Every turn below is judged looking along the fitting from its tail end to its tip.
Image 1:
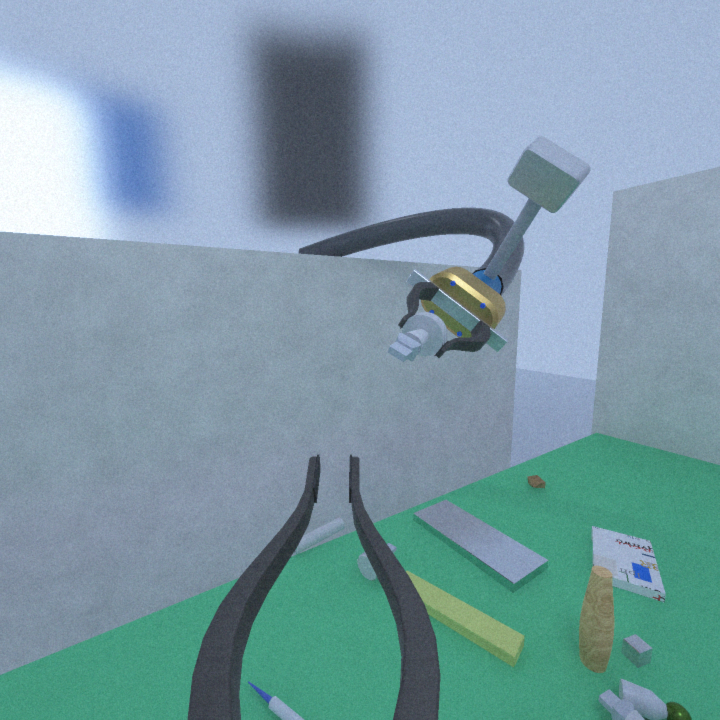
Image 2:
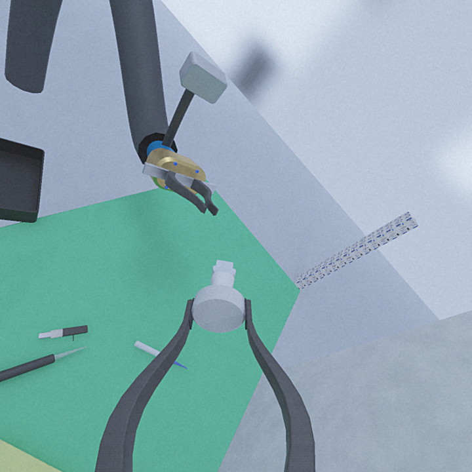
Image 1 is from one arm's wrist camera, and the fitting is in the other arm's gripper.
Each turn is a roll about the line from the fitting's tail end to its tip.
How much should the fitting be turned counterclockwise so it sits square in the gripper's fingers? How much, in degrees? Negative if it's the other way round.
11
